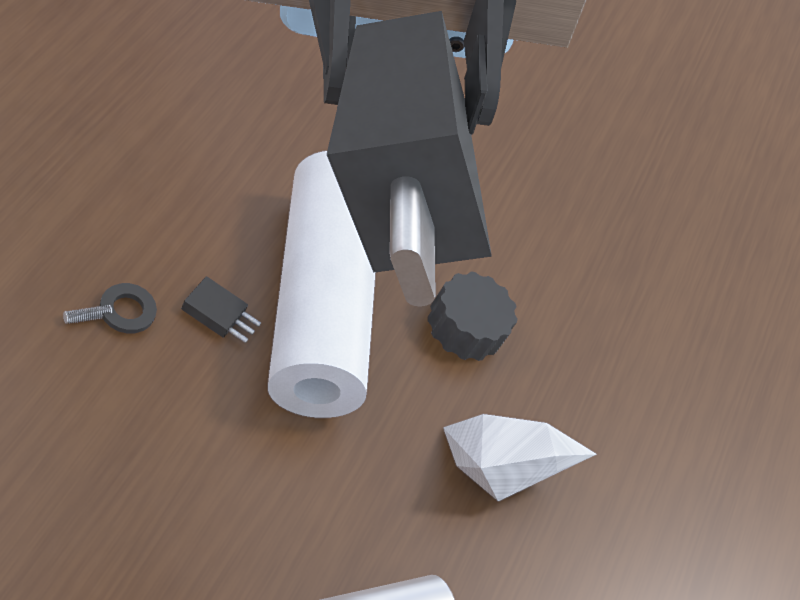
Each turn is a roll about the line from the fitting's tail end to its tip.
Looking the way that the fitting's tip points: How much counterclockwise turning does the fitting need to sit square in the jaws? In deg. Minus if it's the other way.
24
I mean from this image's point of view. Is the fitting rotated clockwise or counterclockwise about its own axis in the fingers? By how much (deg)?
24 degrees counterclockwise
